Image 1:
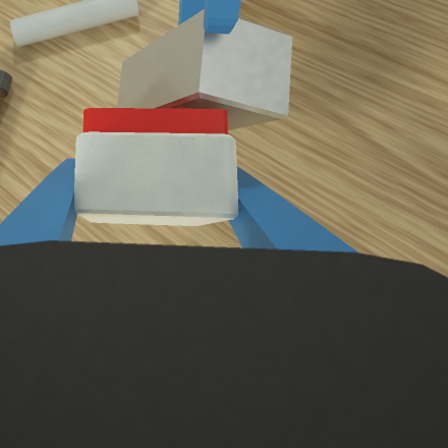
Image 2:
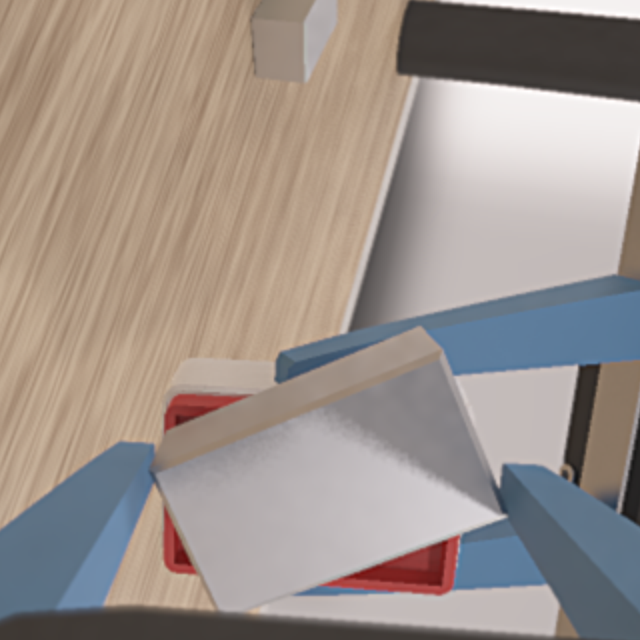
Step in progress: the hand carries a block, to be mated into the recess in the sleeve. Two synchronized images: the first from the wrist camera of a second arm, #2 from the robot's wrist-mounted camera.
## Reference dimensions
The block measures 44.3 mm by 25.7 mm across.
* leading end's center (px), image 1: (189, 122)
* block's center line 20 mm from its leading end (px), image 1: (196, 55)
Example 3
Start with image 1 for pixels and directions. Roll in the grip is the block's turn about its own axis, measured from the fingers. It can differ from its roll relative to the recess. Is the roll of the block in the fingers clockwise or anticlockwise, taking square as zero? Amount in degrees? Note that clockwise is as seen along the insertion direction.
anticlockwise, 26°
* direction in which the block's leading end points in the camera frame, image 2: [0.11, -0.22, 0.97]
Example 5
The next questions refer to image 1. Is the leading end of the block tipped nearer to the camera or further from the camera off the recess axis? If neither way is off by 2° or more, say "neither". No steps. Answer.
neither
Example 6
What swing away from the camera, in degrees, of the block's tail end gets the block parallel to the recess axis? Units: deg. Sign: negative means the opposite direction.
1
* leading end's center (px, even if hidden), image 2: (319, 448)
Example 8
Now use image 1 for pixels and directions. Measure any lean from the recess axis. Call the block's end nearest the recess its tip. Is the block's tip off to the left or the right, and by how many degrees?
The left, 6°
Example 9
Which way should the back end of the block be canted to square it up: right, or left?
It should be canted left.
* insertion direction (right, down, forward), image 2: [0.14, -0.32, 0.94]
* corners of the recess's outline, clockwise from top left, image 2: (174, 415), (461, 432), (442, 586), (173, 564)
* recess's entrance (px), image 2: (310, 501)
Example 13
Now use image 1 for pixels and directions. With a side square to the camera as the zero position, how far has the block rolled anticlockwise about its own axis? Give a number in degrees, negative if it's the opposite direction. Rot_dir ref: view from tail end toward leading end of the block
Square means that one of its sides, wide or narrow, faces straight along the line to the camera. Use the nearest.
33
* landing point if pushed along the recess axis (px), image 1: (189, 134)
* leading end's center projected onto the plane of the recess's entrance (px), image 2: (319, 441)
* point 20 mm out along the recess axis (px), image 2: (308, 559)
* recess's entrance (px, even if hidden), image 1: (148, 134)
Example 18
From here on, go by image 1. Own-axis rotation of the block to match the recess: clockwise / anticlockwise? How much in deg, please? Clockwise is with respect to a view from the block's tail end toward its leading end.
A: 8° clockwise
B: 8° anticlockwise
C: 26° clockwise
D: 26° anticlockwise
C
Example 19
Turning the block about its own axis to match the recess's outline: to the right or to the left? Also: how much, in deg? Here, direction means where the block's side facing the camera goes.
left, 26°
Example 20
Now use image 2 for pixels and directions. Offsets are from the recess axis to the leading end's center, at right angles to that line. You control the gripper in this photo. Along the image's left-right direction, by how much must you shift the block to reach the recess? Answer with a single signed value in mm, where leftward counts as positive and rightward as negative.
+1.6 mm
